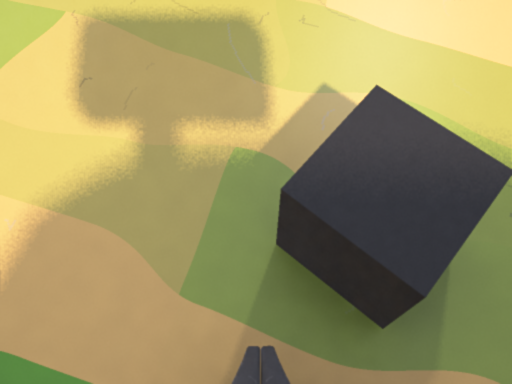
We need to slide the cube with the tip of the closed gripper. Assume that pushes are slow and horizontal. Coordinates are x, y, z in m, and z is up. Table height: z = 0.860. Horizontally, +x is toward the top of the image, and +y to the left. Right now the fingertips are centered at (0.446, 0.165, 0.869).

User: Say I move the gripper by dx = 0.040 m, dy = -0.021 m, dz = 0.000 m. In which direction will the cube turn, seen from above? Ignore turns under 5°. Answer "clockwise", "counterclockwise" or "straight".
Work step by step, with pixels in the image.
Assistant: The push goes from (260, 365) to (331, 219).
In the image, it goes mostly up.
The center of mass is at (379, 212). Projected to the push's height, it's at (371, 226).
The push's line passes left of the center of mass.
Pushing up, left of the center of mass, turns it clockwise.
Answer: clockwise
